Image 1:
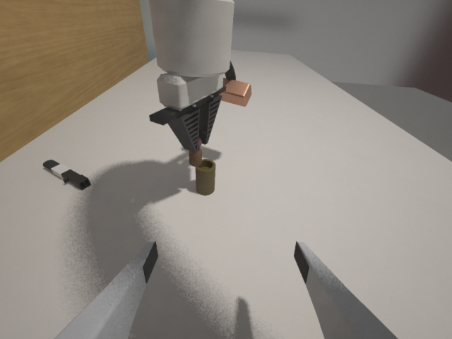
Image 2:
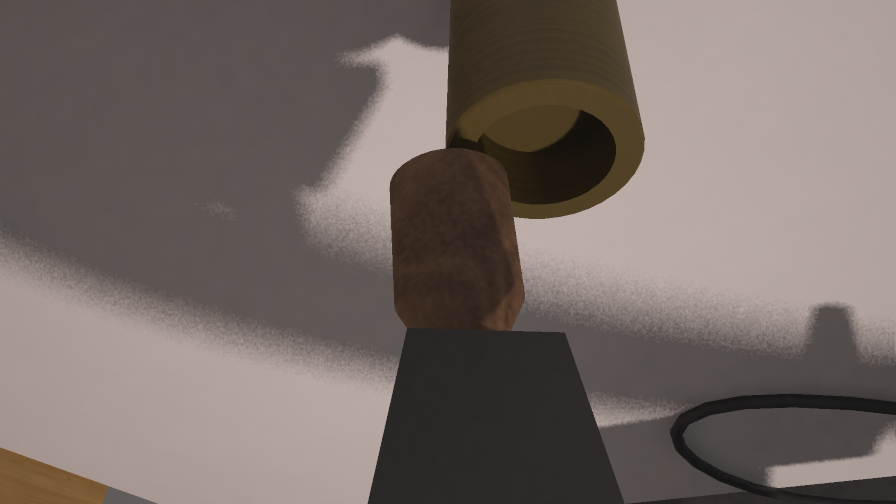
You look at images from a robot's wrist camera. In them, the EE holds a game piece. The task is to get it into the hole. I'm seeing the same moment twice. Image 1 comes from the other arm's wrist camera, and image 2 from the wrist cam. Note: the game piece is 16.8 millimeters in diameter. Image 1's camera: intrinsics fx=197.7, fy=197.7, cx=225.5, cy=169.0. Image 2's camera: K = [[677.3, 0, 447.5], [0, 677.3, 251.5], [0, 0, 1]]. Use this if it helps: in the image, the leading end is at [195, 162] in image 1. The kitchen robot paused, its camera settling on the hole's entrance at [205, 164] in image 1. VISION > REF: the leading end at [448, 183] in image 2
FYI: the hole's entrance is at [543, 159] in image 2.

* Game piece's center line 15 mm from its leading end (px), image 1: [195, 154]
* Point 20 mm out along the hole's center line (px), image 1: [205, 152]
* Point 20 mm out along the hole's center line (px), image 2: [553, 279]
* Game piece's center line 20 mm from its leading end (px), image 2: [460, 310]
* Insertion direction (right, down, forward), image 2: [0.02, -0.81, 0.59]
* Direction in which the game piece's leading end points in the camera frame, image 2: [-0.08, -0.86, 0.50]
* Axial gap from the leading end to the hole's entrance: 1.3 mm
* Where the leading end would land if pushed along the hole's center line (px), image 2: [448, 176]
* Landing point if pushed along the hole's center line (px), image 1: [195, 163]
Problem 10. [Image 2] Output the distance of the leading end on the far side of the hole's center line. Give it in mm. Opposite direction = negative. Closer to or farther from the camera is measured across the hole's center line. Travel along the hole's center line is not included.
3.0
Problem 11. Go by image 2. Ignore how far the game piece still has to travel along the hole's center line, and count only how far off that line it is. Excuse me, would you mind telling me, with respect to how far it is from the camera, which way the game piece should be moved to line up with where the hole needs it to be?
Nearer the camera
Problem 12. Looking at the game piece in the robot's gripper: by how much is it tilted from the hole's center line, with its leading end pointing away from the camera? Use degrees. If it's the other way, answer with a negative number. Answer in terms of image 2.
-6
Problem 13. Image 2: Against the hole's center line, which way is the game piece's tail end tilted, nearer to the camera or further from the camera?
Further
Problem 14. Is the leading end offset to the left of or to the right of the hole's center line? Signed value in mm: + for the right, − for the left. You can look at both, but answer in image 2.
-13.4
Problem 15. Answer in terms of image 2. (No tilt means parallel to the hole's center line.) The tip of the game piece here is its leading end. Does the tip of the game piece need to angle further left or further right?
Further right
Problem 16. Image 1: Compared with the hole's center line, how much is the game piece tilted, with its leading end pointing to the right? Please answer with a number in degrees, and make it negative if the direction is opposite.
-2
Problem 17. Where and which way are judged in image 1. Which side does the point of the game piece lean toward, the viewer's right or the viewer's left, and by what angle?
The viewer's left, 2°
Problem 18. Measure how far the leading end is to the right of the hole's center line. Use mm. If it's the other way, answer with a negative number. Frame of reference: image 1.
-13.2
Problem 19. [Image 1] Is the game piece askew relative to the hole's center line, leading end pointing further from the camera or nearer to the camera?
Further
